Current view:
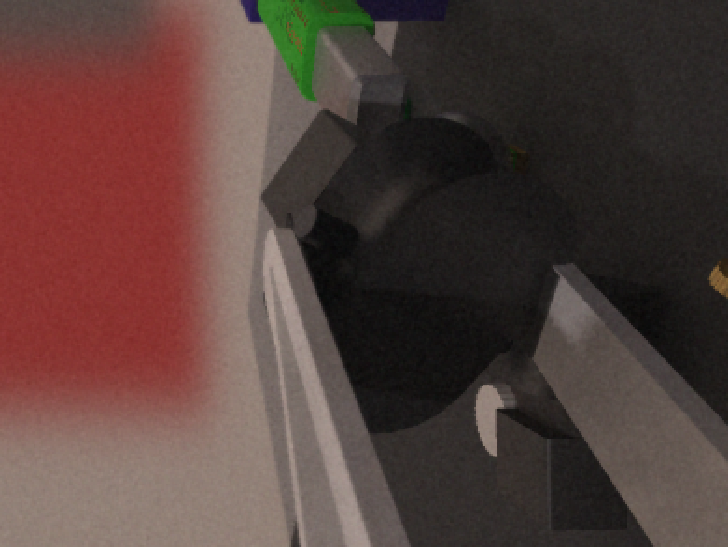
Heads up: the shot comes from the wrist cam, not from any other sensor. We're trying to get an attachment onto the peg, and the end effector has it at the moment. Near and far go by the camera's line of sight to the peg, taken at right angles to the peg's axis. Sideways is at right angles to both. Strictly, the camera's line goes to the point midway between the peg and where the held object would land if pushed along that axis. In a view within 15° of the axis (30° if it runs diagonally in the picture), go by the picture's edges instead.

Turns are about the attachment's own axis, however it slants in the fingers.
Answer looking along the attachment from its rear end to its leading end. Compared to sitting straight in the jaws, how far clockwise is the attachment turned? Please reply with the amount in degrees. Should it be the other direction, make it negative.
31
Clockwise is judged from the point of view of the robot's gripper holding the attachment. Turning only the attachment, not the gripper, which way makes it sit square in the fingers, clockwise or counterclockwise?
Counterclockwise
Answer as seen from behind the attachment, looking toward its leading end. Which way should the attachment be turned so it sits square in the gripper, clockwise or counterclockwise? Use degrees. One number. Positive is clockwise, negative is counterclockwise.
-31
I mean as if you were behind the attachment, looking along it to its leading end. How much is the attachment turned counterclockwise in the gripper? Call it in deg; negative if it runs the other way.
-31
